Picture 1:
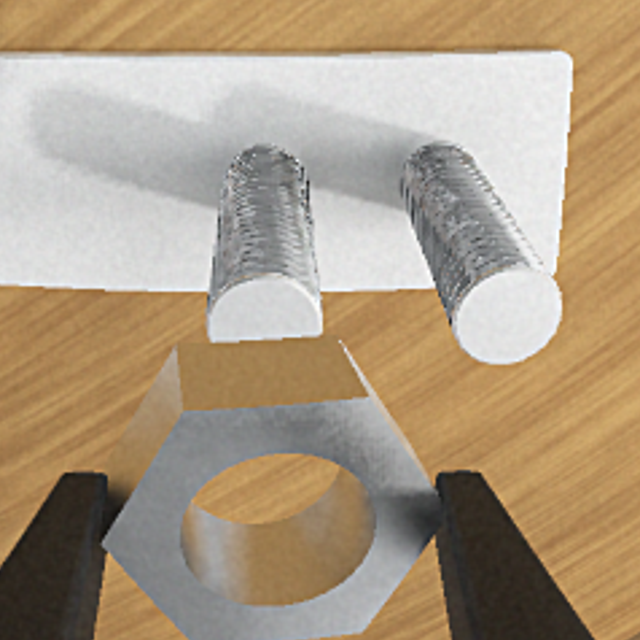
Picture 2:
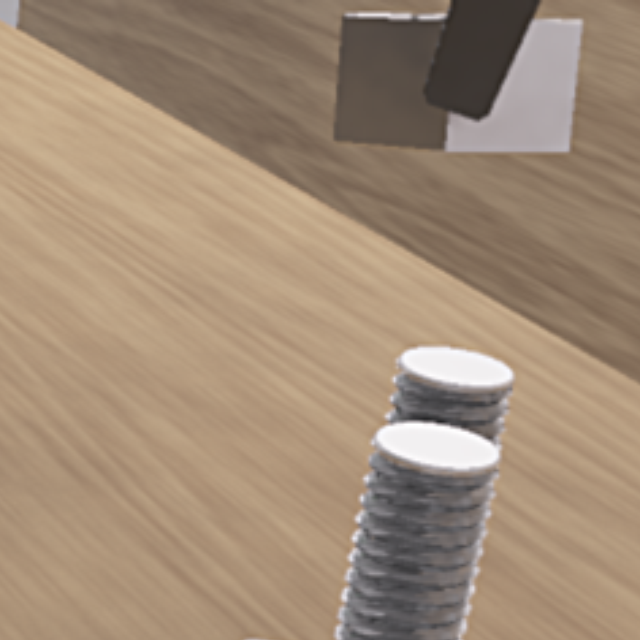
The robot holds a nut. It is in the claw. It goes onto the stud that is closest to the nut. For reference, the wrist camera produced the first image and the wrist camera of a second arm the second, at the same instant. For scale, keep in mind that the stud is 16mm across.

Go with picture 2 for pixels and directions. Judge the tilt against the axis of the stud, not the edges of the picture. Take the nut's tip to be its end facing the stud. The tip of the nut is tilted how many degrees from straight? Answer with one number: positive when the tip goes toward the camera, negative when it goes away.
+8°
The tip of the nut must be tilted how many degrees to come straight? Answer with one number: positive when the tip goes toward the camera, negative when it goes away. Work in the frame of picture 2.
-8°
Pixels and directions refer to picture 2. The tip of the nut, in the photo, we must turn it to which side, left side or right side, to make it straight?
left
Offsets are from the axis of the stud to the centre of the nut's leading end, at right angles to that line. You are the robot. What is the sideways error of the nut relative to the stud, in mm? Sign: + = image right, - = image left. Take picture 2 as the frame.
-5.0 mm
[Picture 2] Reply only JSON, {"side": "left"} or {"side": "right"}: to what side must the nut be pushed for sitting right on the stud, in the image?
{"side": "right"}
